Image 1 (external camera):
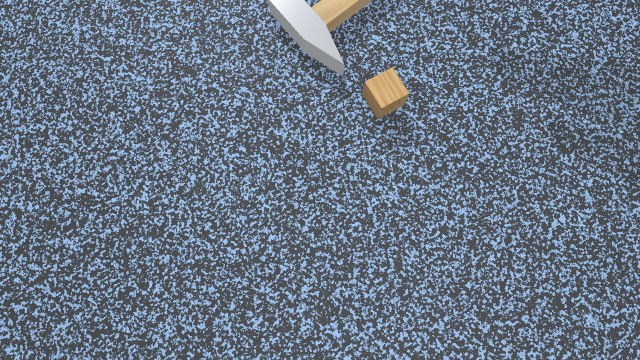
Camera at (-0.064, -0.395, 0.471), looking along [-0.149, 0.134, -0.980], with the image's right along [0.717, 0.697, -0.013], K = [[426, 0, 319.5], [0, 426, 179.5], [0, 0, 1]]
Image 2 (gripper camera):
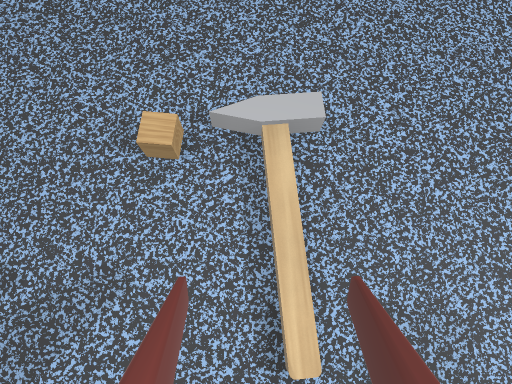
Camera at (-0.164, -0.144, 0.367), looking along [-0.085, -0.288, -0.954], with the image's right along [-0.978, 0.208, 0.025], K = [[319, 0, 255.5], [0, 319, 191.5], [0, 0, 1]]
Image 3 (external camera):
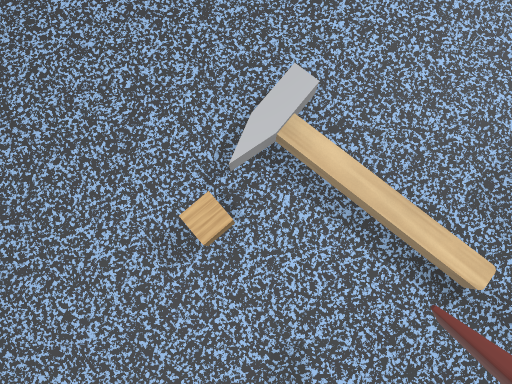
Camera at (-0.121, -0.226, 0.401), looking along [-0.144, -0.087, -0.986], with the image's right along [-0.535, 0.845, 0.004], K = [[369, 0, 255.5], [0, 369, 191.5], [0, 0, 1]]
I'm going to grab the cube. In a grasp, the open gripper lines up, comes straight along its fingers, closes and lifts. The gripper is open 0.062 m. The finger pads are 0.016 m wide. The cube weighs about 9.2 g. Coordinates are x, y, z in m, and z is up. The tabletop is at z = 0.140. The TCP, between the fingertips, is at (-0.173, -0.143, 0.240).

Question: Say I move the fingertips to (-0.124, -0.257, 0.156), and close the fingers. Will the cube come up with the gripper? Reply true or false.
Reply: true

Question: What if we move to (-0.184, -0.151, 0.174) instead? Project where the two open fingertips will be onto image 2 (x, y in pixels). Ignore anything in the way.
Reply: (225, 272) and (330, 272)

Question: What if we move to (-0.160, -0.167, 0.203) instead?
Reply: (168, 247) and (290, 247)

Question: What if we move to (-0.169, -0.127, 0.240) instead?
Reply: (183, 334) and (351, 333)

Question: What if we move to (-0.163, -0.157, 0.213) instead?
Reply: (173, 264) and (304, 263)

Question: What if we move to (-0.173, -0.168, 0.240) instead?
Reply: (180, 224) and (333, 224)

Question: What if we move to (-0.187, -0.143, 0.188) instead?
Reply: (230, 284) and (344, 284)

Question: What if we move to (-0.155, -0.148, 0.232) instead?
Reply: (146, 285) and (299, 285)
